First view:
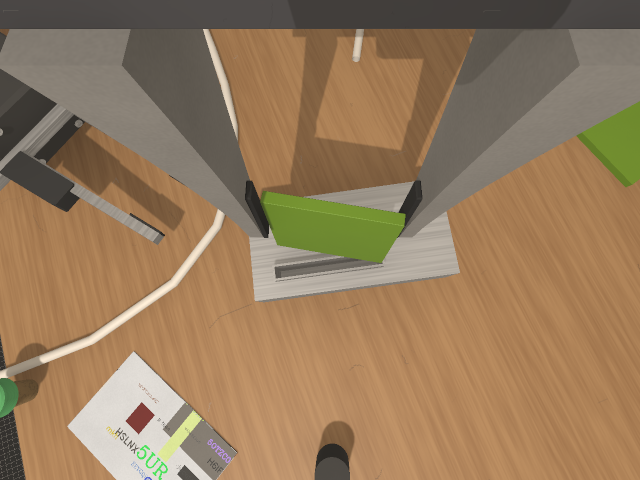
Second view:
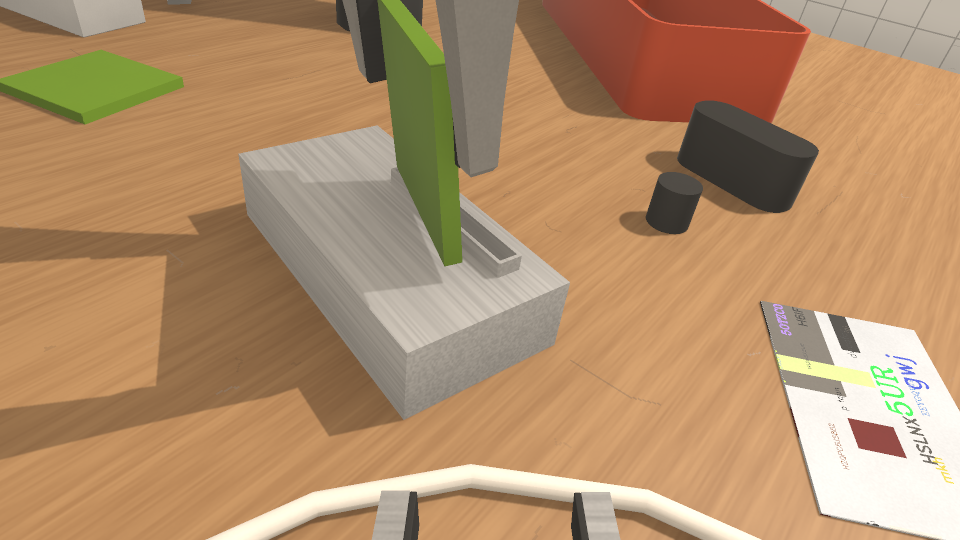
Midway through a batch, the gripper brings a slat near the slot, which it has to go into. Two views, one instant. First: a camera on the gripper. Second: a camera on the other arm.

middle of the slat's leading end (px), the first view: (329, 249)
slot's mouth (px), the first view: (328, 265)
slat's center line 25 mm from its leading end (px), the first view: (330, 234)
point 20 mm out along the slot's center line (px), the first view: (327, 260)
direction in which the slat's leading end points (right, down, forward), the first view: [0.00, 0.34, 0.94]
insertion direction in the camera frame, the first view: [0.03, 0.22, 0.98]
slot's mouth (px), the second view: (451, 208)
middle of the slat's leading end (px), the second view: (426, 210)
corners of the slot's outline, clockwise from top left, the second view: (395, 169), (411, 165), (517, 254), (500, 260)
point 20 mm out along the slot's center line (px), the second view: (456, 151)
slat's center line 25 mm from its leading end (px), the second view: (420, 137)
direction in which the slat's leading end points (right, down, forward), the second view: [0.02, 0.77, 0.64]
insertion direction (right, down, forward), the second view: [-0.11, 0.78, 0.61]
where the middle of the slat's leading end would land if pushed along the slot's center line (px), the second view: (426, 212)
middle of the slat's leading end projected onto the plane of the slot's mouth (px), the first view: (329, 249)
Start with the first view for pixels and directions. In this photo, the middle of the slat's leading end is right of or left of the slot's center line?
right
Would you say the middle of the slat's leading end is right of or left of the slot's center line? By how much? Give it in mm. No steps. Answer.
0.7 mm right
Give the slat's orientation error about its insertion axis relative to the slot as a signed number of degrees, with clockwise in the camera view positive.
18°
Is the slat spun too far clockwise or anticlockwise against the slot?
clockwise
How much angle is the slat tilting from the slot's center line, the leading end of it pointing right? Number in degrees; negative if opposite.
-2
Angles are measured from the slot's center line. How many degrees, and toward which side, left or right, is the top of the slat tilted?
2 degrees, right
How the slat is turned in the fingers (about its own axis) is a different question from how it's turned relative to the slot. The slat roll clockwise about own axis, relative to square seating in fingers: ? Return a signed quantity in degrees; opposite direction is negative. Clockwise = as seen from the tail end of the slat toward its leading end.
+10
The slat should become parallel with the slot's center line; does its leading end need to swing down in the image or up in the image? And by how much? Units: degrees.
7° up
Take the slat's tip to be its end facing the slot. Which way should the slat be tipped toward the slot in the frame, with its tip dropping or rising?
rising
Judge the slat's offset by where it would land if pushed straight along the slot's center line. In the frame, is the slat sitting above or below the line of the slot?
Above
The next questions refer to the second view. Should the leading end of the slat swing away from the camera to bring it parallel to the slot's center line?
no
